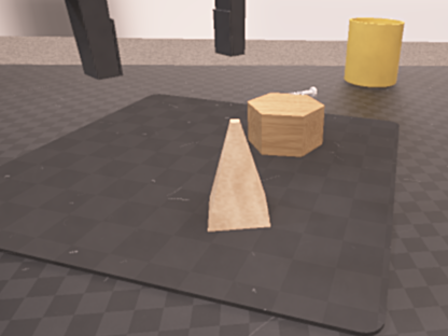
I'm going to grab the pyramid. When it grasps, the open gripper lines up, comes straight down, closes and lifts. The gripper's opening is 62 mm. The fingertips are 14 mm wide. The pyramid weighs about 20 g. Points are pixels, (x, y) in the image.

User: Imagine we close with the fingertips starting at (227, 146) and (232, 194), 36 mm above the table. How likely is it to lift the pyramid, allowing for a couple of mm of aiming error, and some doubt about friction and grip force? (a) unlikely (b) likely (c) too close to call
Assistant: b
